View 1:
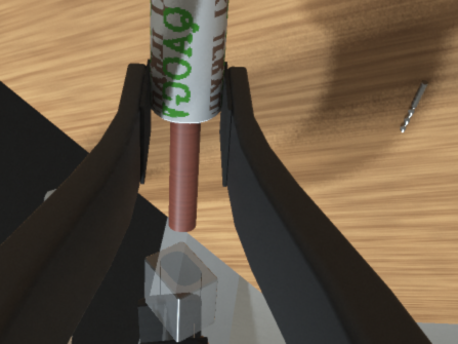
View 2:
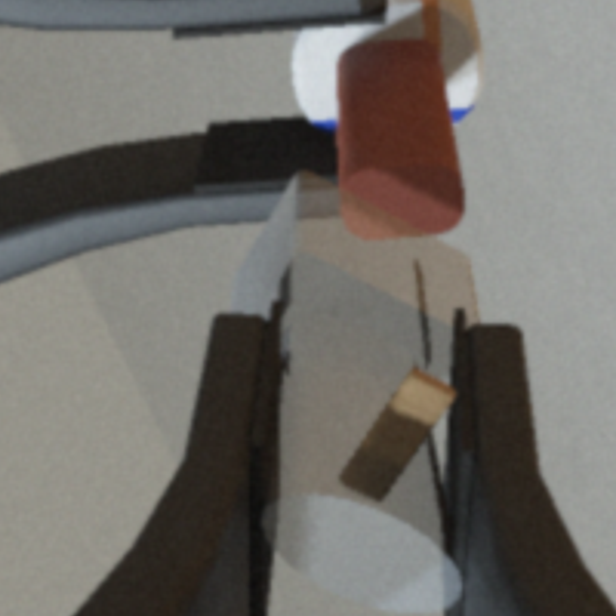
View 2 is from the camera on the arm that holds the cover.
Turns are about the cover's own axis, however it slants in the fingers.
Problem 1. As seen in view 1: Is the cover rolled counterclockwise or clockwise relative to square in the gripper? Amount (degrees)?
counterclockwise, 28.2°
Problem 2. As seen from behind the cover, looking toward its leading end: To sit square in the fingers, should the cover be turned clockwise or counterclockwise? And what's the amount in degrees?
counterclockwise, 28.2°
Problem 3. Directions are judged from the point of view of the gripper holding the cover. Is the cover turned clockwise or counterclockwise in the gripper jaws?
clockwise
